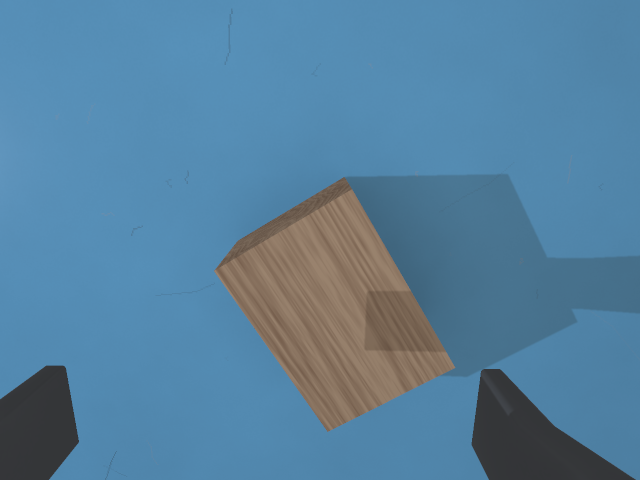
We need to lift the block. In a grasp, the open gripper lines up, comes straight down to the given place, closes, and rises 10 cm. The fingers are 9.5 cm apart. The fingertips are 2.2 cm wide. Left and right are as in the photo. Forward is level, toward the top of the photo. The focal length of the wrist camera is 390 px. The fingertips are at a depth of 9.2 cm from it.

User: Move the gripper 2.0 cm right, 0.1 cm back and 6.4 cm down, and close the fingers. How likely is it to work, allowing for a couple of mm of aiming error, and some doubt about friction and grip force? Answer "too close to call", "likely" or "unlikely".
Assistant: likely

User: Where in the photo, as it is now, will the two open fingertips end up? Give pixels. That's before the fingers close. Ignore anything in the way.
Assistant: (223, 299) and (464, 301)
